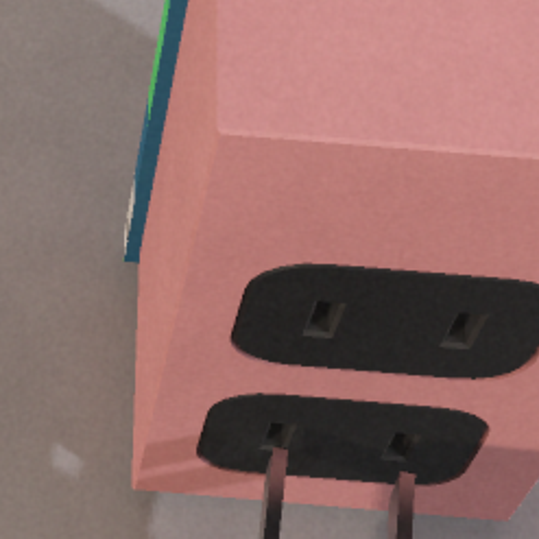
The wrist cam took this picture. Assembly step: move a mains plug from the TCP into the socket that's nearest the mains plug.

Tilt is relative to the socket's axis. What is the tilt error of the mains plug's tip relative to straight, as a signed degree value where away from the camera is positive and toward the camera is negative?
+6°
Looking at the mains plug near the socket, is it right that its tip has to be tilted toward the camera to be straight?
Yes
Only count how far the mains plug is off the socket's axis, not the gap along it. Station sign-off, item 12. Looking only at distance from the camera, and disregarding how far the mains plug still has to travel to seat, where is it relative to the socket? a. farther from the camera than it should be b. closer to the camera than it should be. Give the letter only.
b
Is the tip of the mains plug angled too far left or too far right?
Too far right
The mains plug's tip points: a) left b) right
b
